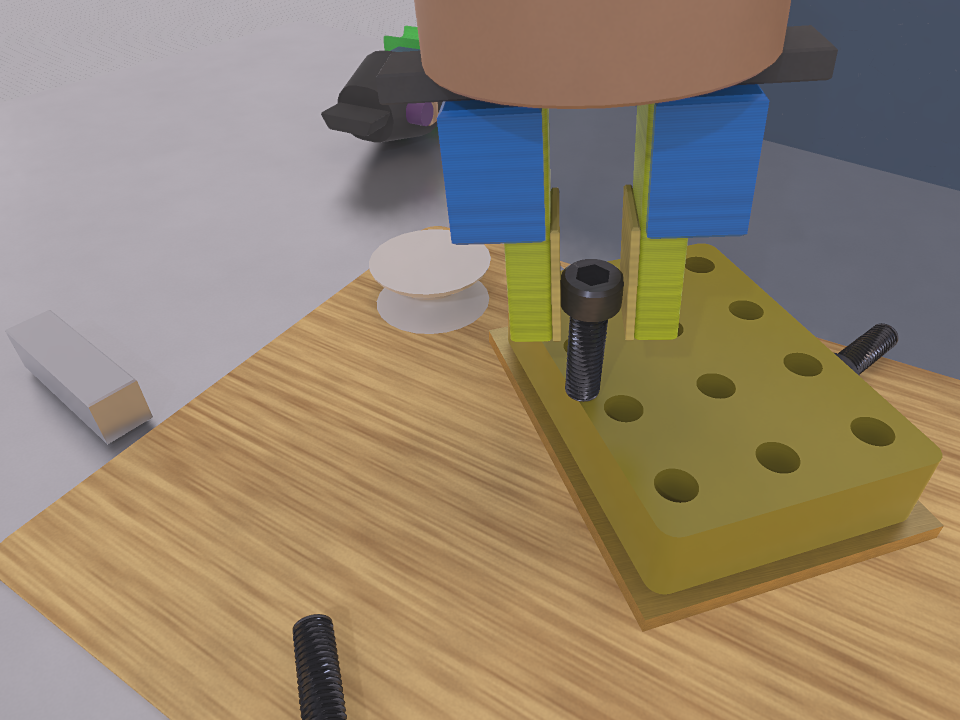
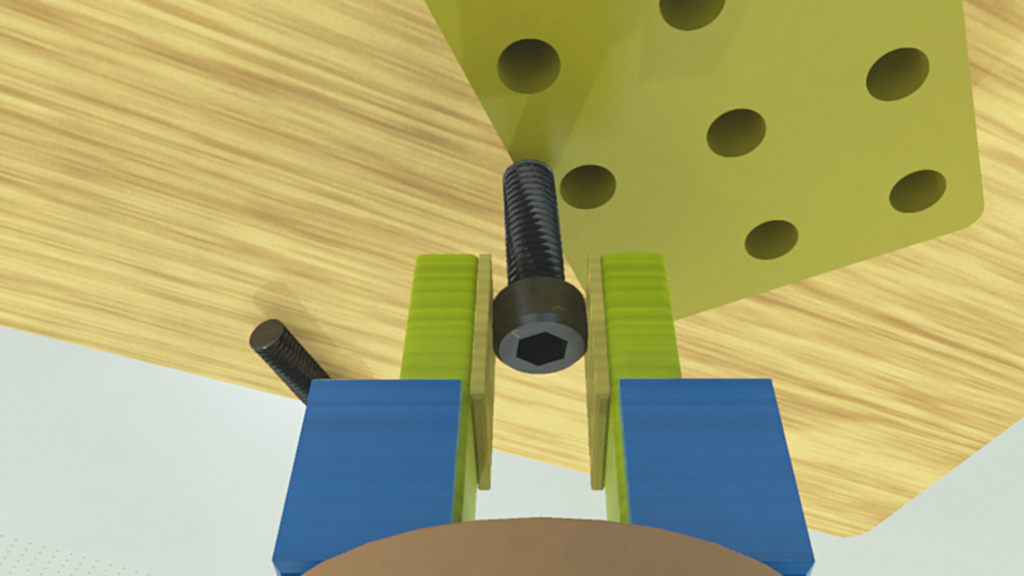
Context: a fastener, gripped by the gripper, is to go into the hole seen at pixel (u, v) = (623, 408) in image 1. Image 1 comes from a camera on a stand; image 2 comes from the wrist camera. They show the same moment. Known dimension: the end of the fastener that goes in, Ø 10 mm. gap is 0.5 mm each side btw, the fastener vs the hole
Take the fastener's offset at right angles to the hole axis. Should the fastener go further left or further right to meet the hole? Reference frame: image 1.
right
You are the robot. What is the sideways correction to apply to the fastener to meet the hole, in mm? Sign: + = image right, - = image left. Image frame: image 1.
+12.0 mm
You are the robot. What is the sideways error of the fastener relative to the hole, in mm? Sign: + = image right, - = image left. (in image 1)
-12.0 mm
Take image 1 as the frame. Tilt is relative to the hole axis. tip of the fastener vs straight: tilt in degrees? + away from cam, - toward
+4°
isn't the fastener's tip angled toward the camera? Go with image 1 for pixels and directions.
no
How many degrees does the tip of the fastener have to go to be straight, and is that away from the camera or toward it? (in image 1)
4°, toward the camera
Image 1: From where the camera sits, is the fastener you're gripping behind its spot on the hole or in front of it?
Behind
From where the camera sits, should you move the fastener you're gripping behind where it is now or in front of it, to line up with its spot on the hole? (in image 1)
In front
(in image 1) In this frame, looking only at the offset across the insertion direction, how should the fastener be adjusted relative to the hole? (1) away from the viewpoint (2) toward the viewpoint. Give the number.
2
